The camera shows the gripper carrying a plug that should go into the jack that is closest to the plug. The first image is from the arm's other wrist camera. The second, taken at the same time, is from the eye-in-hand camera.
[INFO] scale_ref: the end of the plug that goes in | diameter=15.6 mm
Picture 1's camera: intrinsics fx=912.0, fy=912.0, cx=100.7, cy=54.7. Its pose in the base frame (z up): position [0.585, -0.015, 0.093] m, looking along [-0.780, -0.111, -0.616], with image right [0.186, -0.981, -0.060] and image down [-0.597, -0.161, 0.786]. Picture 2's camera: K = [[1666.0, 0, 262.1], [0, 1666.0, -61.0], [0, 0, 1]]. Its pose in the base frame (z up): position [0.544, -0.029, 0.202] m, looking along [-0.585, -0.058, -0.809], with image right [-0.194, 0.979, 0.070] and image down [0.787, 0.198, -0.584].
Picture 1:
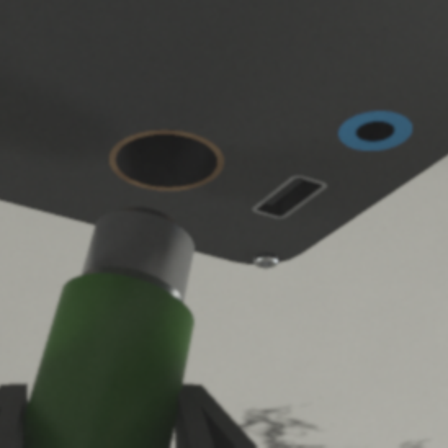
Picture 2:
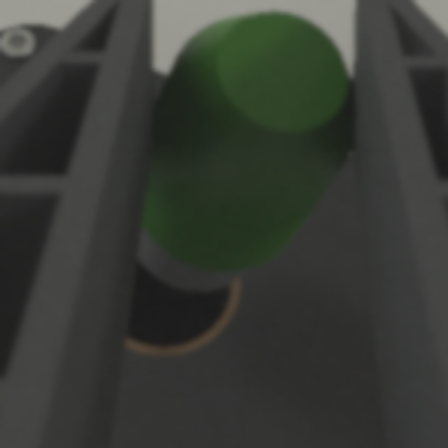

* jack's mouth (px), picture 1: [166, 161]
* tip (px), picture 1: [147, 226]
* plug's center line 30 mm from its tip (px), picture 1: [100, 418]
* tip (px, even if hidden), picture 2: [190, 233]
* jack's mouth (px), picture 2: [163, 282]
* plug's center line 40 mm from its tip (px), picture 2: [279, 76]
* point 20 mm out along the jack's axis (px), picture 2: [167, 206]
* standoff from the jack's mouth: 11.2 mm
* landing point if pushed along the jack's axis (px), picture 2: [186, 274]
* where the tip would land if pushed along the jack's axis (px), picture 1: [149, 164]

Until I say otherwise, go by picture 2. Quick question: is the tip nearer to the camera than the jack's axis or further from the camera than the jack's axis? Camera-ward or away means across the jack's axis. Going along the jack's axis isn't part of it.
further

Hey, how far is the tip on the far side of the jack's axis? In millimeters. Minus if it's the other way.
1.2

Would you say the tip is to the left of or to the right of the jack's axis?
right

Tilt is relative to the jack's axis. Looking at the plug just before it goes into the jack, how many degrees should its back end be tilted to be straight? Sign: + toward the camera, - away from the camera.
-3°

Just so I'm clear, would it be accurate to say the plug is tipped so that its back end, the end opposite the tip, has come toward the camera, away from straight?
Yes
